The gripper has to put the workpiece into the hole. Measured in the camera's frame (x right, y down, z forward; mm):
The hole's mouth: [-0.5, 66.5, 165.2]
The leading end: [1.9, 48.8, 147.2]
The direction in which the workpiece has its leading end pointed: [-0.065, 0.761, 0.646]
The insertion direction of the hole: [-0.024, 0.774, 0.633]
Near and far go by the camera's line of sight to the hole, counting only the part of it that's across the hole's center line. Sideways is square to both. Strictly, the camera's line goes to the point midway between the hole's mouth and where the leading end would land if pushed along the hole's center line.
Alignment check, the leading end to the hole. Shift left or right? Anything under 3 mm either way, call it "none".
none
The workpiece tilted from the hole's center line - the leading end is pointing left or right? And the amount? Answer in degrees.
left, 2.4 degrees
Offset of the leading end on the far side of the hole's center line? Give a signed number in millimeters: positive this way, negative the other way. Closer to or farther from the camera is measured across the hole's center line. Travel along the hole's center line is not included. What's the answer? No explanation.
-2.7
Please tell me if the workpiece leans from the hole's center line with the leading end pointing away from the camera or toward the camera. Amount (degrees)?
away, 1.0 degrees
